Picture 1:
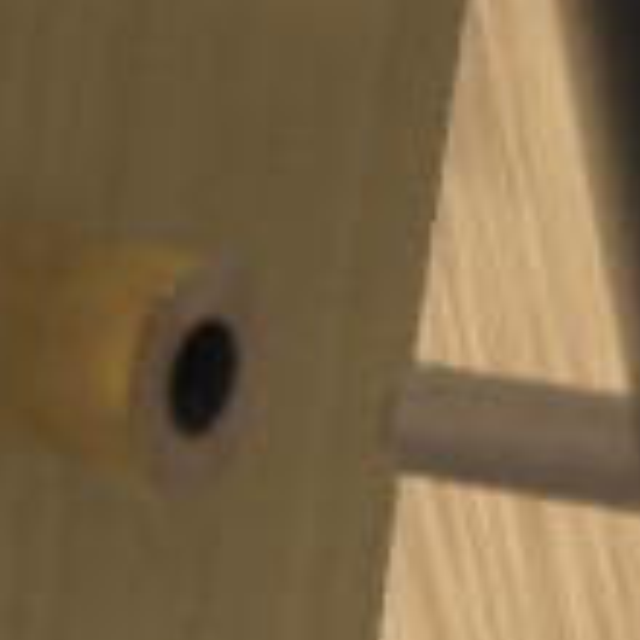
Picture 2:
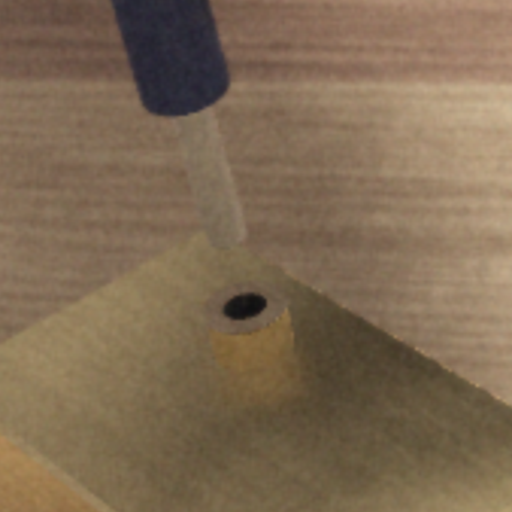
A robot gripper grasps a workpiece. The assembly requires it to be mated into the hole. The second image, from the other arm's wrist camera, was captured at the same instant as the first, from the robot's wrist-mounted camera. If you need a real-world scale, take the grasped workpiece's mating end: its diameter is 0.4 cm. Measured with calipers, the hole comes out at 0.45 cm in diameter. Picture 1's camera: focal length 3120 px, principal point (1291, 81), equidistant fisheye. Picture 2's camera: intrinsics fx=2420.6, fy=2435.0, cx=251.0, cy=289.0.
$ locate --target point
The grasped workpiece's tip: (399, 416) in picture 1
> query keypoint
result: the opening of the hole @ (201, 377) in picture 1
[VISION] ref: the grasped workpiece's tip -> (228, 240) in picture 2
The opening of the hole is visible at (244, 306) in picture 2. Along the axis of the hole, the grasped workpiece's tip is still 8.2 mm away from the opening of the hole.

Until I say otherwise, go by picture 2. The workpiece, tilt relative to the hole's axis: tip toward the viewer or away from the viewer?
away
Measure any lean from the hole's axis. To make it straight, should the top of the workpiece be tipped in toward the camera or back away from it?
It should be tipped 5 degrees back away from the camera.
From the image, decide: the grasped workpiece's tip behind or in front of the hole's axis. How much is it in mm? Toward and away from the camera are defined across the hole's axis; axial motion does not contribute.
0.5 mm in front
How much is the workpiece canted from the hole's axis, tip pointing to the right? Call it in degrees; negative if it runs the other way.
2
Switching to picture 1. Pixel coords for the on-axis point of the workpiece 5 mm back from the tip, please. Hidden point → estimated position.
(529, 438)
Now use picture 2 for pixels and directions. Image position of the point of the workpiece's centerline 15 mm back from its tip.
(192, 115)
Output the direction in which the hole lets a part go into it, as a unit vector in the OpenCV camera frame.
[0.19, 0.82, 0.55]
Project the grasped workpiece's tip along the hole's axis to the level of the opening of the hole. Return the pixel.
(243, 309)
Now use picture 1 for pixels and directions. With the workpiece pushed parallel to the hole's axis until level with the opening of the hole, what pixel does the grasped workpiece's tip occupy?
(208, 368)
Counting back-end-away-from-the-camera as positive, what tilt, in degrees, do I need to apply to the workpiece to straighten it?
-4 degrees
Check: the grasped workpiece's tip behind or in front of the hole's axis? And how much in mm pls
0.3 mm behind
